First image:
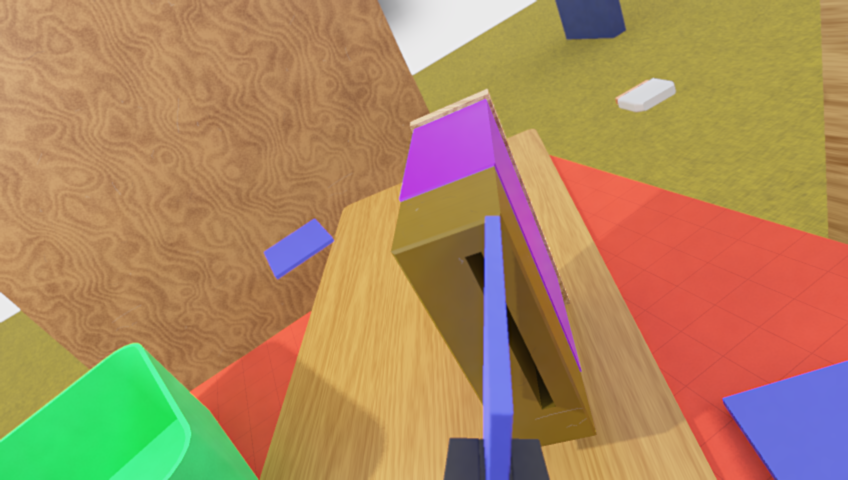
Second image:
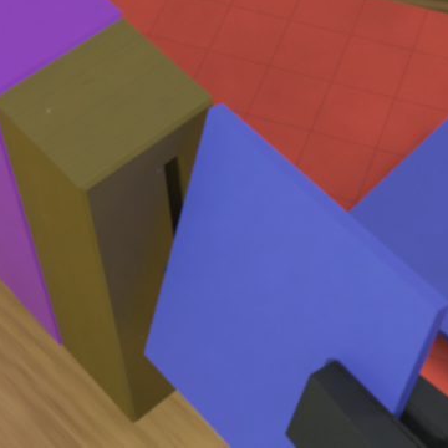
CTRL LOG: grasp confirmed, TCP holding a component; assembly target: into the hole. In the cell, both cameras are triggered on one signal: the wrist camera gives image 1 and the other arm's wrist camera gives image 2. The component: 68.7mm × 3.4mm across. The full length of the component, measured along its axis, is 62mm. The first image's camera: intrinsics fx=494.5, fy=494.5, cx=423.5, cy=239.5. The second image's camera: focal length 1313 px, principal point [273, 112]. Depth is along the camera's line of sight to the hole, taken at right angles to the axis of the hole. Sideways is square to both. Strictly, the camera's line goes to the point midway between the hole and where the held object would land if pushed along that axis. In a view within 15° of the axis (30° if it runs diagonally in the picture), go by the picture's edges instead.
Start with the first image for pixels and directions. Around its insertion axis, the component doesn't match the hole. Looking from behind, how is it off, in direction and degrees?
Clockwise by 21.7°
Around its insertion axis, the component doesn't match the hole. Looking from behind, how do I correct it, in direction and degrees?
Counter-clockwise by 21.7°
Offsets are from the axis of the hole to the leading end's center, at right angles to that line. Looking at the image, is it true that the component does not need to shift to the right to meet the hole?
No
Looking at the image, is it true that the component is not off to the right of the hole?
Yes
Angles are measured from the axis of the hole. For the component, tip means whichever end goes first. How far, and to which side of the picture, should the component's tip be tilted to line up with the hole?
1.7° to the left
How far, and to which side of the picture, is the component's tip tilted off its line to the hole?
1.7° to the right
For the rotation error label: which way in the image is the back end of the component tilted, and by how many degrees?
Left, 1.7°
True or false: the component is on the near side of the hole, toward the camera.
True
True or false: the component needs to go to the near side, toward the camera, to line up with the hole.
False
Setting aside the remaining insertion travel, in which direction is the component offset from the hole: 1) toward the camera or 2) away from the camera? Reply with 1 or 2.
1
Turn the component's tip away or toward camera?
toward
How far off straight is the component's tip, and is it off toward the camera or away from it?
2.2°, away from the camera
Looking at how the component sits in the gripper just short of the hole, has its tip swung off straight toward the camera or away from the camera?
Its tip has swung 2.2° away from the camera.
